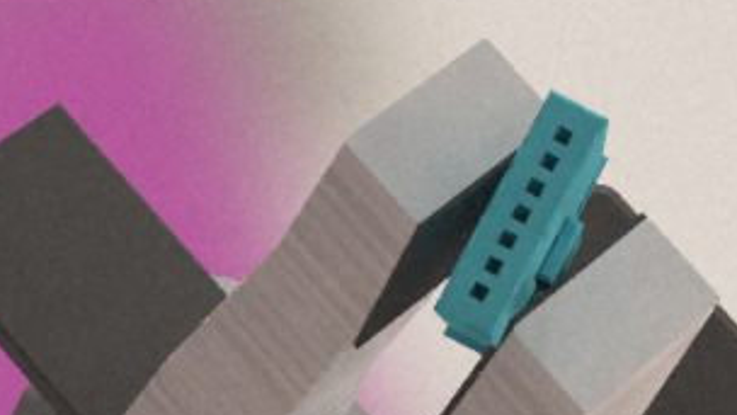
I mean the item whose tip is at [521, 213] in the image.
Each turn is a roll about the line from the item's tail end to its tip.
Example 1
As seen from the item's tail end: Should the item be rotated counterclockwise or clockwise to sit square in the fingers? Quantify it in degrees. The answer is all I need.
20° counterclockwise
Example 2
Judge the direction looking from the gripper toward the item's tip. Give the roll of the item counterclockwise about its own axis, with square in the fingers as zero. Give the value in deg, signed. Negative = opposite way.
-20
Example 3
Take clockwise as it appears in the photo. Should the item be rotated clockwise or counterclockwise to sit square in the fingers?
Clockwise
